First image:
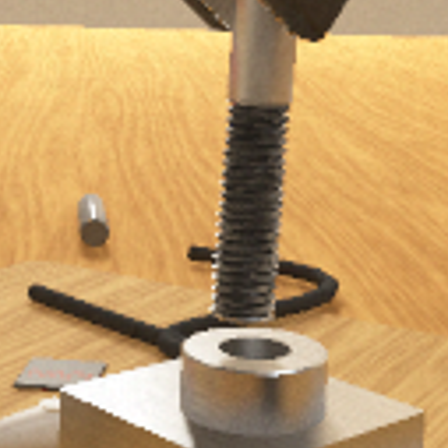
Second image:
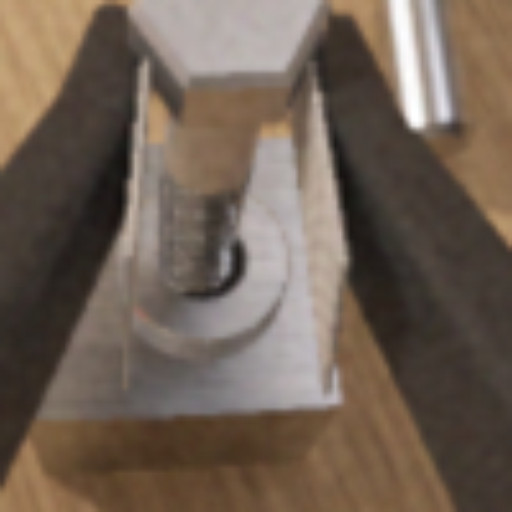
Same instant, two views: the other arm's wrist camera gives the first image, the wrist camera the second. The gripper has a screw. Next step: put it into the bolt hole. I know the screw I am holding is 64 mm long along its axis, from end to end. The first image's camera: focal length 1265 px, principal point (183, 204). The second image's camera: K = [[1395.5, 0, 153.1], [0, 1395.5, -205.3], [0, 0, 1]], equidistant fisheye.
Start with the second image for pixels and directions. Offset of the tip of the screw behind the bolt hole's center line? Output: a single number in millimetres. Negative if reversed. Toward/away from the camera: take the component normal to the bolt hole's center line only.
-1.6
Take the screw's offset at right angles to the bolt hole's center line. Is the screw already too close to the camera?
Yes
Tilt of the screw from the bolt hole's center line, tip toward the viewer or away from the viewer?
toward
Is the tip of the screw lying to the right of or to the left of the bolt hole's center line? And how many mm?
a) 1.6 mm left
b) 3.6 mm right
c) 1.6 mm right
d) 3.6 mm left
a
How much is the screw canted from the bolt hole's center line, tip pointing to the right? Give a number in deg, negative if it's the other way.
-1
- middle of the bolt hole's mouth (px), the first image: (255, 348)
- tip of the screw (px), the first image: (242, 315)
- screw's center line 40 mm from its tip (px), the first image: (263, 53)
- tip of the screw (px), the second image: (192, 257)
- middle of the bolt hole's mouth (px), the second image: (204, 259)
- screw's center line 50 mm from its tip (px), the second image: (220, 78)
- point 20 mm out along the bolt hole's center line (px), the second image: (211, 206)
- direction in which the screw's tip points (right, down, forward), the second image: [-0.03, 0.63, 0.78]
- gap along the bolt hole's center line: 5.0 mm
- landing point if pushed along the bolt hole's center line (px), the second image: (191, 269)
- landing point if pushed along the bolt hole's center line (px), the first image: (240, 346)
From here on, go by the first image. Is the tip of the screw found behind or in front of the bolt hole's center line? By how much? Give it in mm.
behind, 0.4 mm
